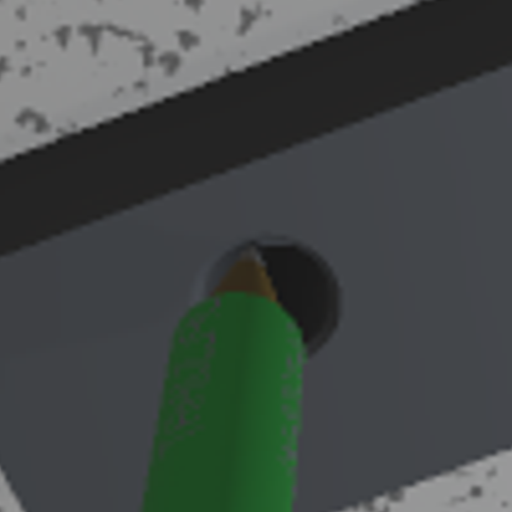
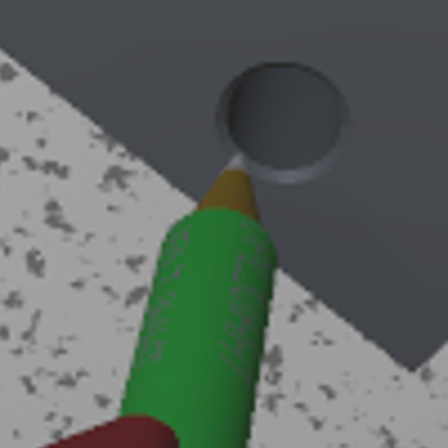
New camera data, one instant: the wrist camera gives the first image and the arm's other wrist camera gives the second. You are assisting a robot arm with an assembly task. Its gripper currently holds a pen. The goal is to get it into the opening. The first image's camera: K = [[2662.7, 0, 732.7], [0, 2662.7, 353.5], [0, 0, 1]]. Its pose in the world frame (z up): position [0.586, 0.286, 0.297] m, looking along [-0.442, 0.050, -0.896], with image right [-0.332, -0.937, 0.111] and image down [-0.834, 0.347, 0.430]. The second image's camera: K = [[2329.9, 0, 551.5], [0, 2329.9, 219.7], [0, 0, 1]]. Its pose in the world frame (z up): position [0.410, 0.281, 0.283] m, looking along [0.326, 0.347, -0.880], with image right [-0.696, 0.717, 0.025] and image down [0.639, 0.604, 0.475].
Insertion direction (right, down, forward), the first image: [-0.11, -0.43, 0.90]
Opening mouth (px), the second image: (283, 123)
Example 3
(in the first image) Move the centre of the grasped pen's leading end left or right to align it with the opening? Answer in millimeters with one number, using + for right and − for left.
1.9
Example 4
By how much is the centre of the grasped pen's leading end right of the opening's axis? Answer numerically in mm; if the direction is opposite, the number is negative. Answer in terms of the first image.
-1.9
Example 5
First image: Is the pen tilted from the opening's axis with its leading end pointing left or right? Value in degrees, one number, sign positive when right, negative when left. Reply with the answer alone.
0
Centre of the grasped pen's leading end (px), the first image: (250, 252)
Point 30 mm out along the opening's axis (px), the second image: (257, 273)
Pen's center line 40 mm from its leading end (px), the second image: (195, 373)
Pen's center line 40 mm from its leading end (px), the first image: (223, 462)
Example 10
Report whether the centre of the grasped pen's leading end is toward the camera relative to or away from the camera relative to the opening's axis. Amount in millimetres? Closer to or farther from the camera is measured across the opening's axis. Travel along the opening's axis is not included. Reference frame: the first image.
Toward, 5.1 mm
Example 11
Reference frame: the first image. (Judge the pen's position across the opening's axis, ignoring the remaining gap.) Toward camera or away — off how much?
5.1 mm toward the camera.
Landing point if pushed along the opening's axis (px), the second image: (240, 153)
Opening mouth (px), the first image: (266, 302)
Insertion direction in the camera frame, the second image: [-0.02, -0.48, 0.88]
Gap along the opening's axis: 1.2 mm
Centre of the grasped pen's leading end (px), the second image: (239, 158)
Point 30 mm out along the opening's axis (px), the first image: (249, 456)
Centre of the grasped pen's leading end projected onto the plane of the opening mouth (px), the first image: (251, 247)
